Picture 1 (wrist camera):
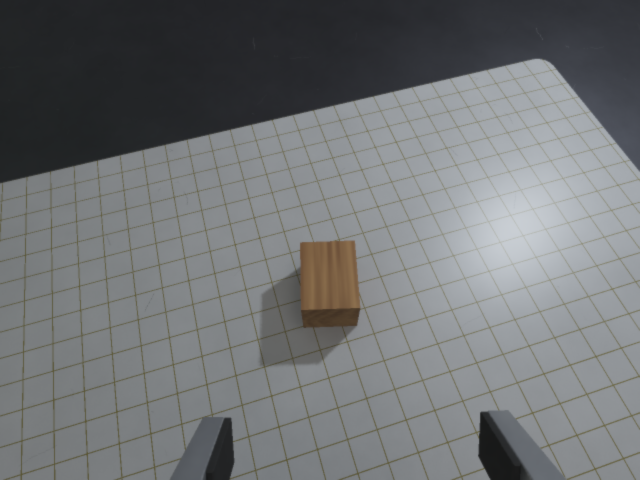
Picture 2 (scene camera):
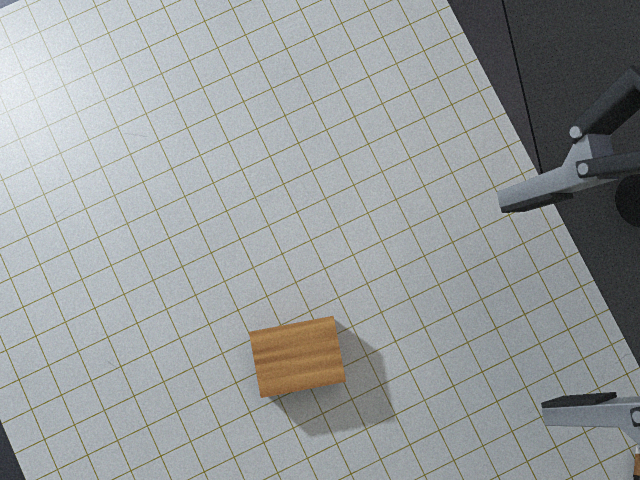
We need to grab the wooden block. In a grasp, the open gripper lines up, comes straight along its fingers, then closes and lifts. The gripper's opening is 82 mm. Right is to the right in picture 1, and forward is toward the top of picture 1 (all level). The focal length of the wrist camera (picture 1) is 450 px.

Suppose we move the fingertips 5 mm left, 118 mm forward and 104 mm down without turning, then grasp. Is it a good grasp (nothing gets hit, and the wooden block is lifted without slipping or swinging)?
Yes
